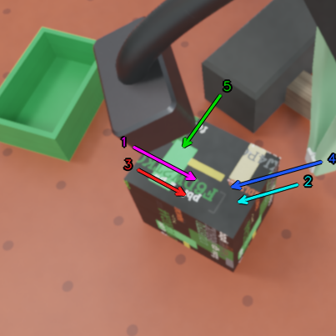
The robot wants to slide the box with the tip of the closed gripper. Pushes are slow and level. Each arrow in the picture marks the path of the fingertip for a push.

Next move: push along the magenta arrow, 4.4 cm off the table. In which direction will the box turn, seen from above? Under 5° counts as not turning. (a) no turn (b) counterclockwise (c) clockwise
a
